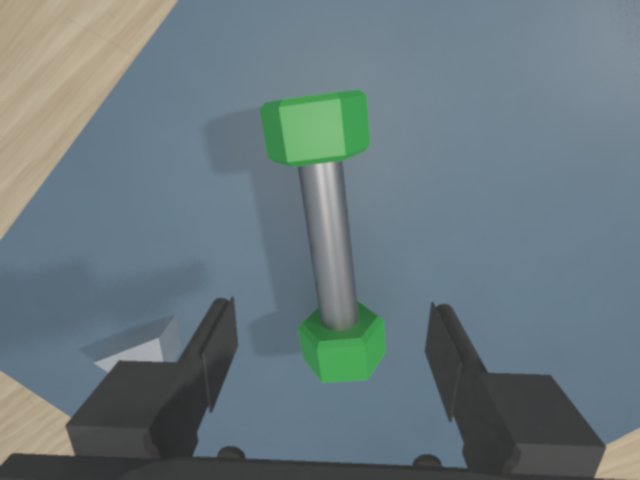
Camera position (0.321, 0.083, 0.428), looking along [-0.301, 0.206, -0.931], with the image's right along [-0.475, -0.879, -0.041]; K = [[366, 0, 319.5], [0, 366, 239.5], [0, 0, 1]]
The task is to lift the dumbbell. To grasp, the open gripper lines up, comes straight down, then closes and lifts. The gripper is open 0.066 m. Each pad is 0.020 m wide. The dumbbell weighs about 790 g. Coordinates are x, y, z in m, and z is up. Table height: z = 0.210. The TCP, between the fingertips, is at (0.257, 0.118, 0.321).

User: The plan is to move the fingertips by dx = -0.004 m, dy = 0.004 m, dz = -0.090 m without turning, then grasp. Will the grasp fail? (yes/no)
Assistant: no
